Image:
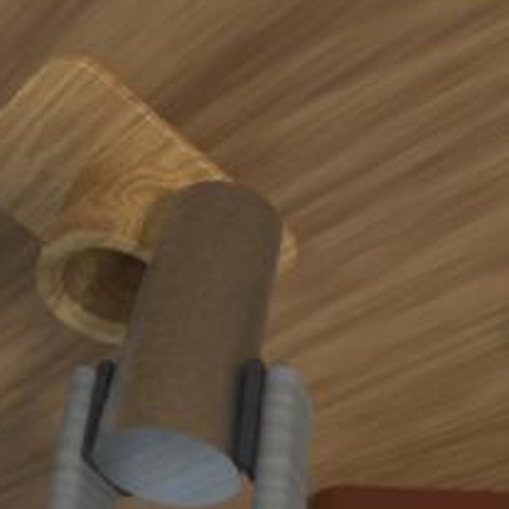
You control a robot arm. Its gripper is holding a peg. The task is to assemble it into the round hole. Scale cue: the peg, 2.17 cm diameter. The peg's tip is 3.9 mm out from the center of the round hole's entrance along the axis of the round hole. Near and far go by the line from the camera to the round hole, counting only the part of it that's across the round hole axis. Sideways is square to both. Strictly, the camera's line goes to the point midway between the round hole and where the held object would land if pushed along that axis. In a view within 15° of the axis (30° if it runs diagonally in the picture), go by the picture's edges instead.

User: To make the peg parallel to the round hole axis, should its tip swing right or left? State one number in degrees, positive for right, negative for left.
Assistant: 0
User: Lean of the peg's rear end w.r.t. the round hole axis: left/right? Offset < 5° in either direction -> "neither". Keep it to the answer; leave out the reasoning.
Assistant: neither
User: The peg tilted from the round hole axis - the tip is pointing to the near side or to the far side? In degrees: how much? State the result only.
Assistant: 0°
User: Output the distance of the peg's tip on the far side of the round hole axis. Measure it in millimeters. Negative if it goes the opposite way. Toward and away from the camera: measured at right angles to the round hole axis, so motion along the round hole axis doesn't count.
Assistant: -32.6
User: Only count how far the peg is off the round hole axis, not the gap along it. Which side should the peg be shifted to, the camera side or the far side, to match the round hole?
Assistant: The far side, 32.6 mm.
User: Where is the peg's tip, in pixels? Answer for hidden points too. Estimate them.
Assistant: (223, 227)
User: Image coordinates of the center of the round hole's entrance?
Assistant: (112, 294)
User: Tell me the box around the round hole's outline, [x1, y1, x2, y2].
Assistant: [58, 254, 166, 331]
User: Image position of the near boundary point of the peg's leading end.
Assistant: (240, 184)
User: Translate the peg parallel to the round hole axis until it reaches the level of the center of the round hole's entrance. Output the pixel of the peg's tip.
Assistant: (227, 212)
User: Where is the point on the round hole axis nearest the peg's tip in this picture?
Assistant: (107, 308)
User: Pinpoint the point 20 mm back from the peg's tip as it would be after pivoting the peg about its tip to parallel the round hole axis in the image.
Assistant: (201, 312)
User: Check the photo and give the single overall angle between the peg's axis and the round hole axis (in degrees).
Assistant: 0
